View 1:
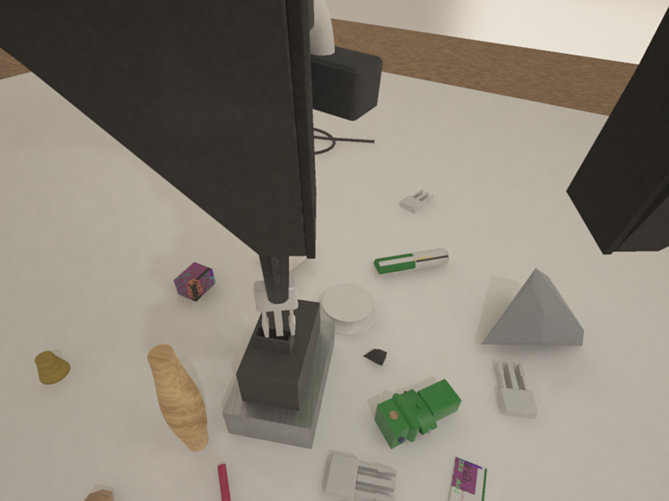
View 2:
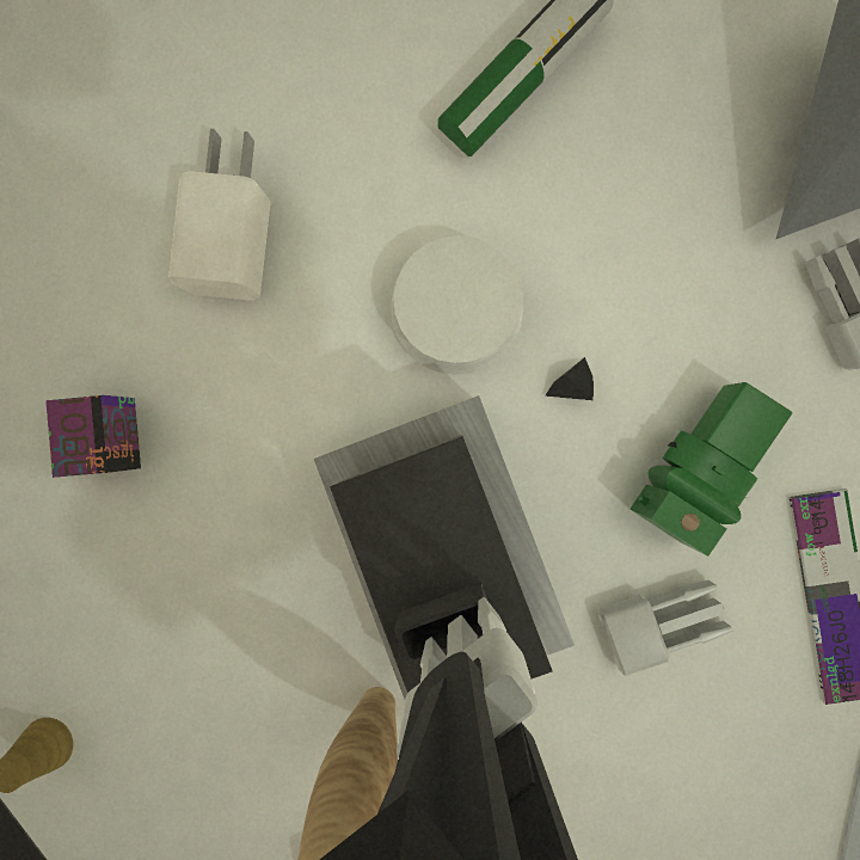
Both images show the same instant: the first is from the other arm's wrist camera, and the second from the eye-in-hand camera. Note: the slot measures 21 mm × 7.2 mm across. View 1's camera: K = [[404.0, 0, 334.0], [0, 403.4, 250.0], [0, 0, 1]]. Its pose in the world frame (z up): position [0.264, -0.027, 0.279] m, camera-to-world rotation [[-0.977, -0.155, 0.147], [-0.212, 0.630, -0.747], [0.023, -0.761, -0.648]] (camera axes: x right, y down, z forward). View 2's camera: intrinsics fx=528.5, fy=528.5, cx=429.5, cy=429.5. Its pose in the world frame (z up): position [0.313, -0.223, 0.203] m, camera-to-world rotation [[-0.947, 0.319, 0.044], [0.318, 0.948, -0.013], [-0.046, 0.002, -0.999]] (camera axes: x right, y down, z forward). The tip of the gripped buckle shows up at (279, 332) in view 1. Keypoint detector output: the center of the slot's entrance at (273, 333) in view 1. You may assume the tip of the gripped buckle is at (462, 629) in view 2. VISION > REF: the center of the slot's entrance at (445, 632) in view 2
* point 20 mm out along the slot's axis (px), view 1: (270, 312)
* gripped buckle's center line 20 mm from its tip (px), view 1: (277, 311)
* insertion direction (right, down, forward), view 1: [-0.02, 0.76, 0.65]
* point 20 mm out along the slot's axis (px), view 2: (443, 669)
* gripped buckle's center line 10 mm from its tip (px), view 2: (463, 646)
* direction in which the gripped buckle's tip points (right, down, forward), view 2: [0.05, 0.00, 1.00]
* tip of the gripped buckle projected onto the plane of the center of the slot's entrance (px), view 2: (462, 625)
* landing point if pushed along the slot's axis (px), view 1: (280, 334)
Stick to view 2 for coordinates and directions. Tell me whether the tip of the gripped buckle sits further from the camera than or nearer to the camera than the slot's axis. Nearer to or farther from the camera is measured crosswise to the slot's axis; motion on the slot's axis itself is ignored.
nearer
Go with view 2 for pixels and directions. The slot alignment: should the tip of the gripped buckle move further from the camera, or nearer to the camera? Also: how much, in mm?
further, 1.7 mm
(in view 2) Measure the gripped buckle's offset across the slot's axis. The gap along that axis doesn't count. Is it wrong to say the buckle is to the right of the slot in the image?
No
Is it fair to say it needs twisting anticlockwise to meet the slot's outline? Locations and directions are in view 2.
No
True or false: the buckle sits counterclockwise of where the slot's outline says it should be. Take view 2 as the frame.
True.
